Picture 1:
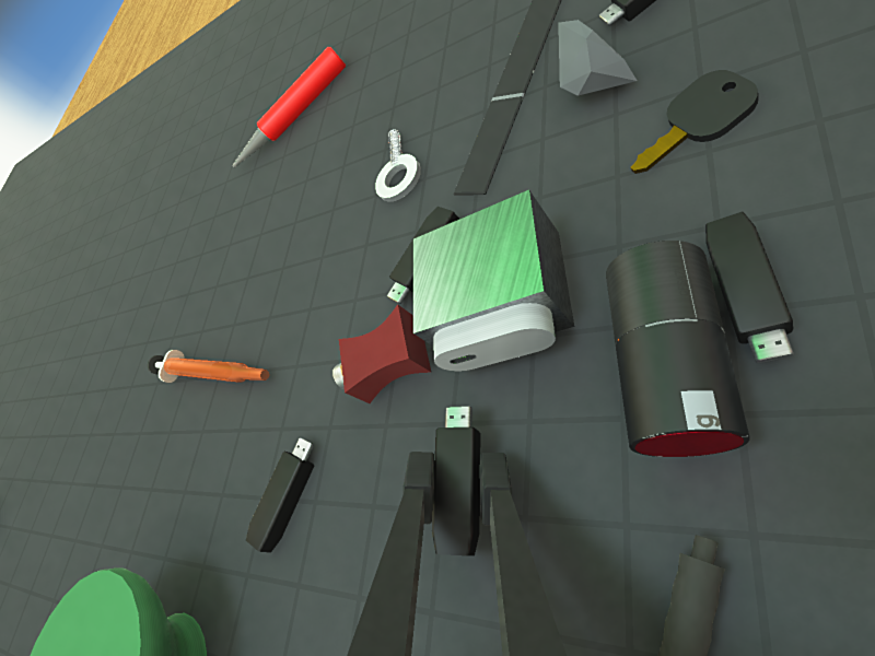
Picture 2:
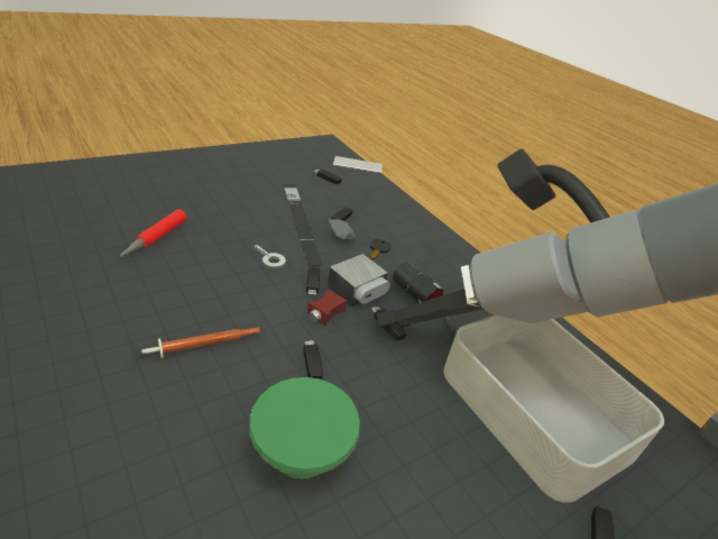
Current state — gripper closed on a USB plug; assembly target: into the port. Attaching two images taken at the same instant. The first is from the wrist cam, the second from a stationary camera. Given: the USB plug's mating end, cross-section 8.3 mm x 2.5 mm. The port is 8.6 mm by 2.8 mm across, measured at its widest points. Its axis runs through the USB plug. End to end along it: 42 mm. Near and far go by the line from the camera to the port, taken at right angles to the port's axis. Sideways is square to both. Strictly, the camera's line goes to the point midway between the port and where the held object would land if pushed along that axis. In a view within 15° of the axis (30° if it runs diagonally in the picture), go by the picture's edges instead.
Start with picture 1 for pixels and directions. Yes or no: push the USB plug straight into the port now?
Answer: No. Tilt the USB plug's back end 4° right and 6° closer to the camera, pivoting on its tip. Roll it 13° counterclockwise, as seen from its back end. Move the USB plug 0.002 m right and 0.004 m closer to the camera. Then slide it straight in.

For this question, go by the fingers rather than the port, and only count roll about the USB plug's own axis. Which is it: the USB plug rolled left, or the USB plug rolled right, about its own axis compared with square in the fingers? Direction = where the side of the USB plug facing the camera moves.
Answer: left

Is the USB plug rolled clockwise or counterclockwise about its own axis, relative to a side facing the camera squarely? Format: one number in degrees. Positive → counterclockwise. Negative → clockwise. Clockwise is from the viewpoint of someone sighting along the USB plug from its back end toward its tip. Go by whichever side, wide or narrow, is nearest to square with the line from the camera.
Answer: 18
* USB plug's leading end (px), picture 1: (458, 407)
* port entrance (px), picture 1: (462, 359)
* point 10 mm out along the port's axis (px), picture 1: (464, 388)
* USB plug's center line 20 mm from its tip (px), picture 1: (457, 473)
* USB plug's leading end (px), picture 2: (374, 307)
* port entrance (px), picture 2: (368, 296)
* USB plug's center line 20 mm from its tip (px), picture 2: (387, 321)
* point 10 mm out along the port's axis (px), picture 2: (374, 301)
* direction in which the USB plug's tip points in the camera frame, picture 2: [-0.56, -0.59, 0.58]
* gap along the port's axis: 0.014 m
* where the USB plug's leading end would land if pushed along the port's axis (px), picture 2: (364, 299)
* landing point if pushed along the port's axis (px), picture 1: (457, 365)

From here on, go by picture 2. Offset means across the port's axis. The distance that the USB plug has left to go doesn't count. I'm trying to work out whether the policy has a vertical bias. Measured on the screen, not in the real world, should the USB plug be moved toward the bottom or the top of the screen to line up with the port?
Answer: Top
